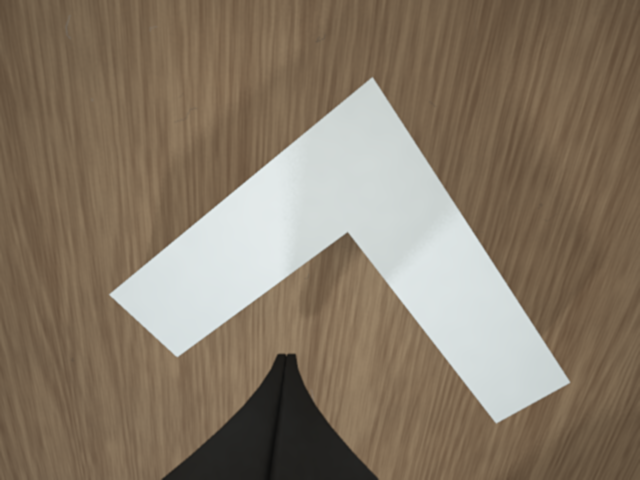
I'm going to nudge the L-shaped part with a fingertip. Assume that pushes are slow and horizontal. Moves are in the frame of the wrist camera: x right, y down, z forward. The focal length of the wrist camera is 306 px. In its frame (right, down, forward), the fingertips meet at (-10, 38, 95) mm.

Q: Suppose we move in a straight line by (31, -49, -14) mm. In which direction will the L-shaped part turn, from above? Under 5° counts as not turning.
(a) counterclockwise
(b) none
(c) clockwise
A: b
